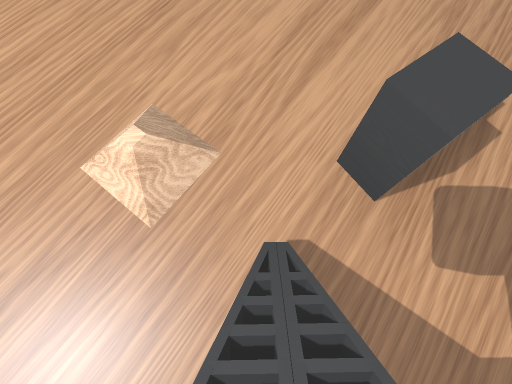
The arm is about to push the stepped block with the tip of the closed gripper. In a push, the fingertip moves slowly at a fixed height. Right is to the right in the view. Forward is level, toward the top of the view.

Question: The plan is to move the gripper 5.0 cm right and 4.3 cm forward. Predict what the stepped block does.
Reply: It slides along with almost no turn.

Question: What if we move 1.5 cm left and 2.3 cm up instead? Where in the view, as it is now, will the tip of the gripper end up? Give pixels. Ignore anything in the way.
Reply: (240, 244)

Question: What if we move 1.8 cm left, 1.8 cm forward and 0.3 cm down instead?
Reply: (236, 217)
